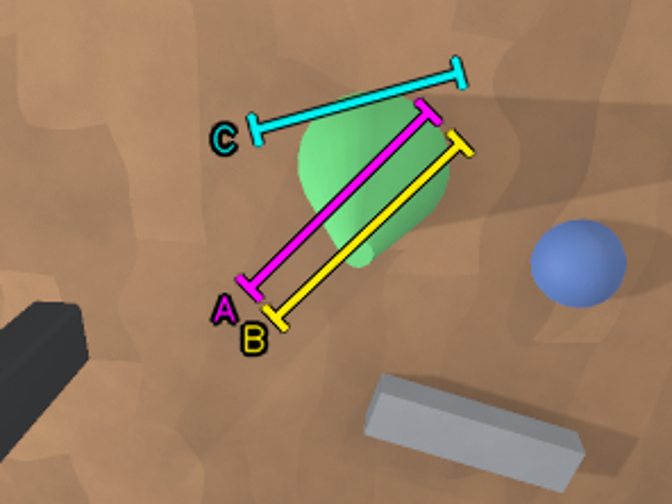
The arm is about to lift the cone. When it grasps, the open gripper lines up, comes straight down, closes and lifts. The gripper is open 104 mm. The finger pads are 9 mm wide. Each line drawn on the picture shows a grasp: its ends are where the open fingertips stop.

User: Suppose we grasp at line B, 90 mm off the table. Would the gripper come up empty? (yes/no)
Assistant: no
